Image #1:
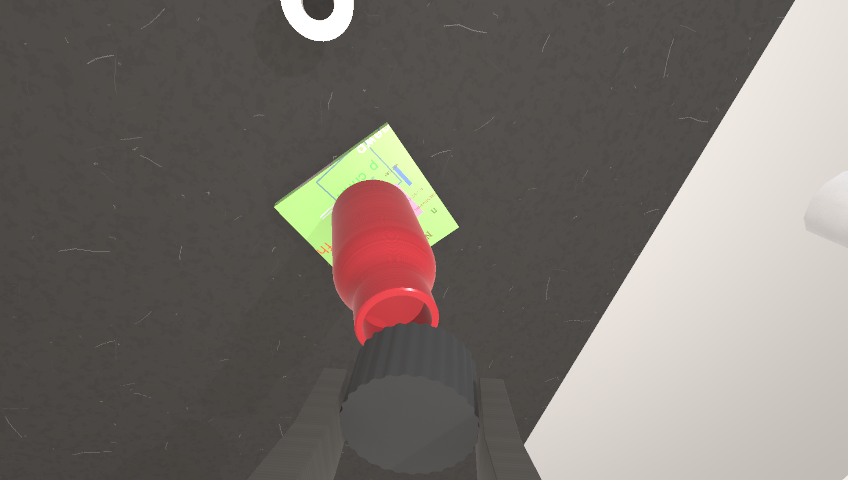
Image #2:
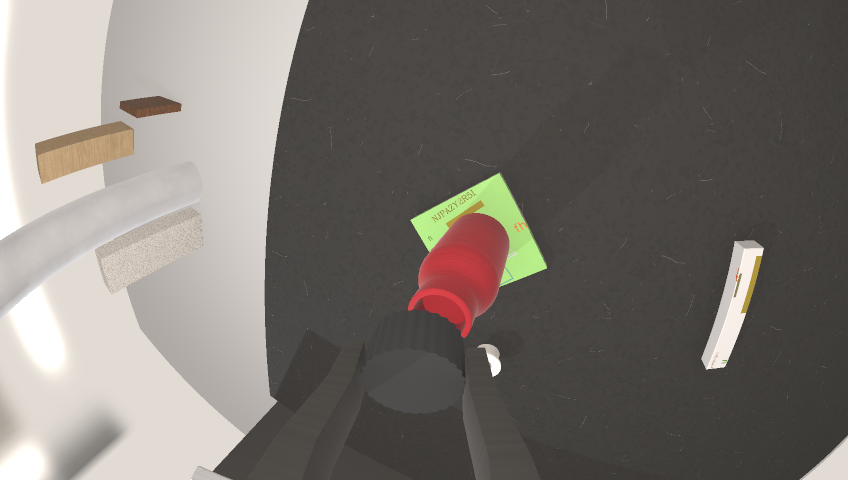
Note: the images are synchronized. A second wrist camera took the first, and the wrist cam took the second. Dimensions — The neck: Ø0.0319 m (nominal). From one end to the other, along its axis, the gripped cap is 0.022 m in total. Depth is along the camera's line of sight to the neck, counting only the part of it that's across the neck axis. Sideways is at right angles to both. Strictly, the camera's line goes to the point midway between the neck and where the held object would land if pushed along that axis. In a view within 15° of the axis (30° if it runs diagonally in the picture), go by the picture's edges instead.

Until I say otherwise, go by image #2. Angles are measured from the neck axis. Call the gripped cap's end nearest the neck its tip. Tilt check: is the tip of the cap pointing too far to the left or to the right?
left
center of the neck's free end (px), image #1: (397, 324)
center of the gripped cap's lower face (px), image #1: (415, 371)
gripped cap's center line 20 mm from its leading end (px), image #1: (409, 423)
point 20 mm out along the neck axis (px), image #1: (407, 363)
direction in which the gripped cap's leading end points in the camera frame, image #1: [0.07, -0.43, 0.90]
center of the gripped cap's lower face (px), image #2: (417, 345)
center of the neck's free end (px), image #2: (438, 318)
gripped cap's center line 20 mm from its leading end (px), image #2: (412, 382)
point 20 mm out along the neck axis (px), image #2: (424, 344)
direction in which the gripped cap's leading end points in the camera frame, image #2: [0.07, -0.43, 0.90]
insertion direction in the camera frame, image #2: [0.34, -0.36, 0.87]
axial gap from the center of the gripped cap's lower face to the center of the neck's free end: 23 mm
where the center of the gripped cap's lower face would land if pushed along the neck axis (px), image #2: (434, 315)
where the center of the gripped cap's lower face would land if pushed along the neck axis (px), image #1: (403, 325)
